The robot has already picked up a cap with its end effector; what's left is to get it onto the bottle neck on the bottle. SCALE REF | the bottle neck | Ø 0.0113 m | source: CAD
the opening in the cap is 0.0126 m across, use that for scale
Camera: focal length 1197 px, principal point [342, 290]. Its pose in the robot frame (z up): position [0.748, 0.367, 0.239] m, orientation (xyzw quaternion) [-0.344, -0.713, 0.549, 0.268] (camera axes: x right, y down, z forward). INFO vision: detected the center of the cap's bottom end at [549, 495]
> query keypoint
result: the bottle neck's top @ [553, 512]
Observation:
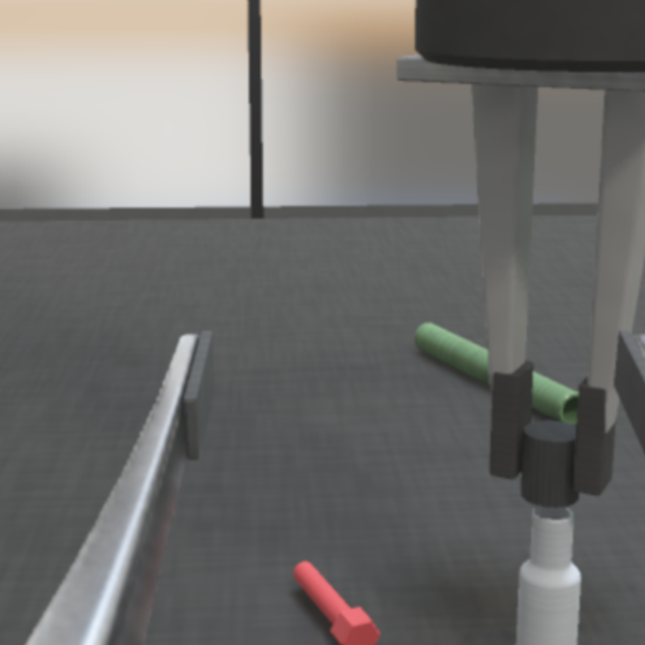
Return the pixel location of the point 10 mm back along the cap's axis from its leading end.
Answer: [551, 462]
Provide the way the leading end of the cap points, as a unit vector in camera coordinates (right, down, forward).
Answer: [0.00, 0.97, 0.25]
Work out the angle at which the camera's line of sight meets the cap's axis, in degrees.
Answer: 66.0
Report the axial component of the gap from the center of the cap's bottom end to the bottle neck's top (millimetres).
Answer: 4.7
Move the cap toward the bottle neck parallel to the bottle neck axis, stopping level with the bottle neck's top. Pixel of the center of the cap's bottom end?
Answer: [548, 511]
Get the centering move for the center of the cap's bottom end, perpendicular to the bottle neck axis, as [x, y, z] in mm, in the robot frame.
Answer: [0.0, 1.3, 0.0]
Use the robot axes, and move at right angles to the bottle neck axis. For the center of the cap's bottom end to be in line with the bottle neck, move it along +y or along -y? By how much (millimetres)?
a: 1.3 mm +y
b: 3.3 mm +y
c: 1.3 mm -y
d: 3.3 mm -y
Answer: a
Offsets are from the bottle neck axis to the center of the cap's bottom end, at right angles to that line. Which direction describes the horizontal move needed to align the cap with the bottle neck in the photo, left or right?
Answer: Right
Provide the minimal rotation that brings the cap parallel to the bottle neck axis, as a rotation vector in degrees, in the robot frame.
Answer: [0, 0, 0]
